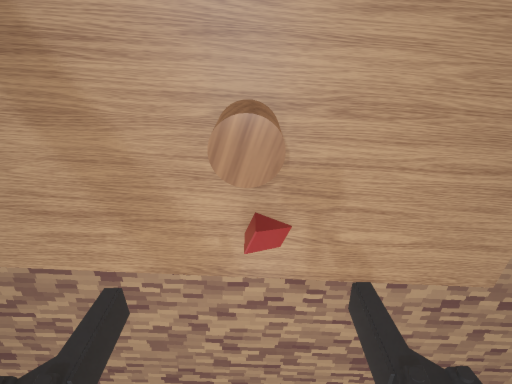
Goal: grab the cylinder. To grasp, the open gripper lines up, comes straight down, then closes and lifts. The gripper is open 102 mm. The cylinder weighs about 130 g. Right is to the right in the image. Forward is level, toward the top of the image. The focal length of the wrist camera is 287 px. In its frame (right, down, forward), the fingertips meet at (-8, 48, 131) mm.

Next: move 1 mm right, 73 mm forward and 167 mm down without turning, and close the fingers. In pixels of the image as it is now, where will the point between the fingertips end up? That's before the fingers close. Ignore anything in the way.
(246, 84)

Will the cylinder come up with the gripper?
No.

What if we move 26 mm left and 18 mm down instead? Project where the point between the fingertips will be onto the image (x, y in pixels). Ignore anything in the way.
(188, 270)

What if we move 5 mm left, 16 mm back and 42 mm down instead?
(234, 264)
